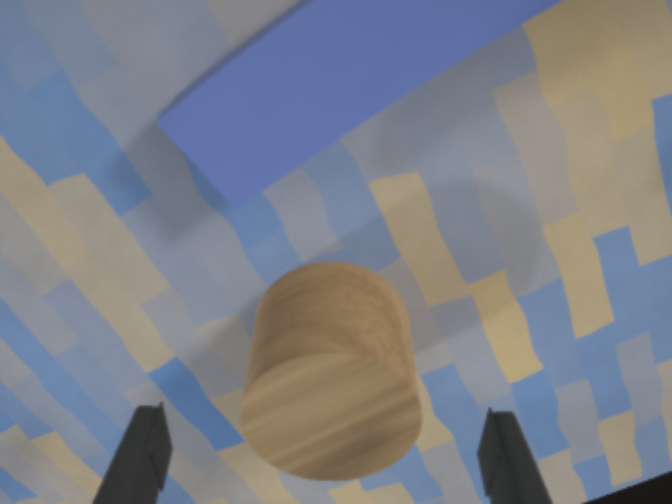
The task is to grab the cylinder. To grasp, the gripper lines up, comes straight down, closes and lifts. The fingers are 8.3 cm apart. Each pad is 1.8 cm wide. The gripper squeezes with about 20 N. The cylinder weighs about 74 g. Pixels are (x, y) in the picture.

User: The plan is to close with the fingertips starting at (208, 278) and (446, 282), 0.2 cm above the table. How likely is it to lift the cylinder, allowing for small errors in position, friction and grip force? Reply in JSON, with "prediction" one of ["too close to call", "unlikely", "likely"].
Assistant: {"prediction": "too close to call"}
